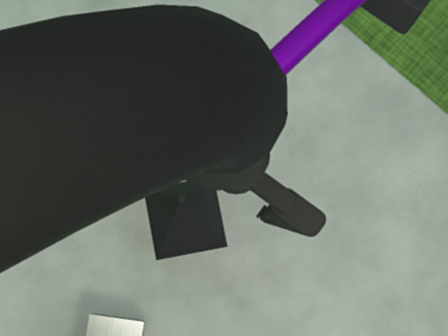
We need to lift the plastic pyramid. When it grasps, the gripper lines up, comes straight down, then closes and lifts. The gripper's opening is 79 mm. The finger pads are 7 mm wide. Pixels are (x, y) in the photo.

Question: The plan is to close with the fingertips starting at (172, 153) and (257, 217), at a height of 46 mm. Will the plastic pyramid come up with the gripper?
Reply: No.
